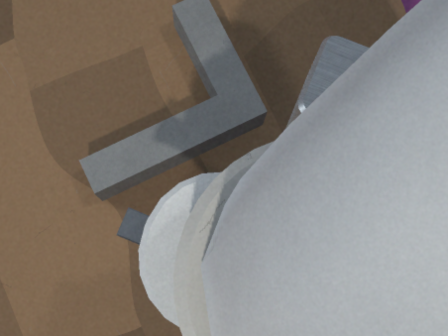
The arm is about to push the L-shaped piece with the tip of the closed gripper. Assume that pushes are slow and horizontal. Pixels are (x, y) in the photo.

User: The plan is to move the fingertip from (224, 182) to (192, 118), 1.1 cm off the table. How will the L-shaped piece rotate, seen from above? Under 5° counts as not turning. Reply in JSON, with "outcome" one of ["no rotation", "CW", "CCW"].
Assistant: {"outcome": "no rotation"}

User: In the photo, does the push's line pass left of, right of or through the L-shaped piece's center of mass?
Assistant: Through it

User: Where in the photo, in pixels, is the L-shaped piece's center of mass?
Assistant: (187, 108)

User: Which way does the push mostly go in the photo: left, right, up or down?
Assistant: up
